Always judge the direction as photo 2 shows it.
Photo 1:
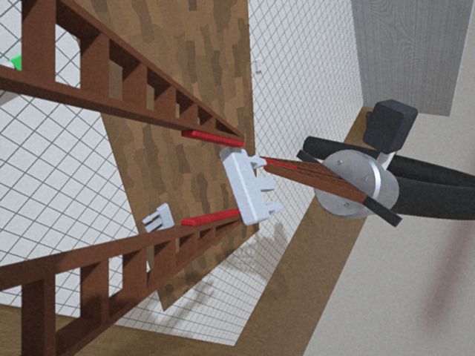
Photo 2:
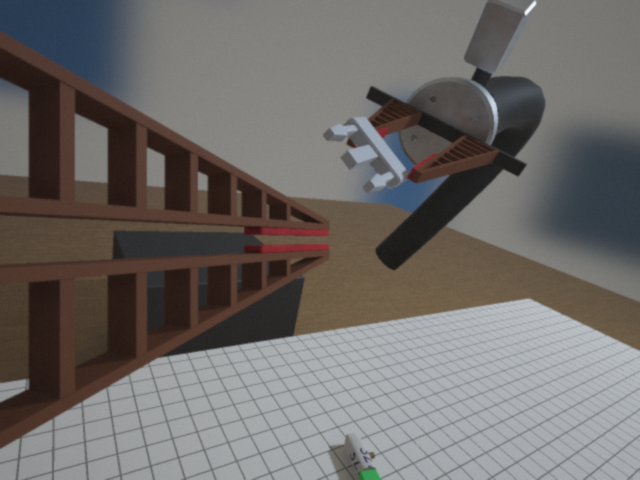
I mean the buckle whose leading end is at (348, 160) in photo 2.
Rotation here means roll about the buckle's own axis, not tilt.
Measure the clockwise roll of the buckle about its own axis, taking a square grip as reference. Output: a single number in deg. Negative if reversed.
22.8
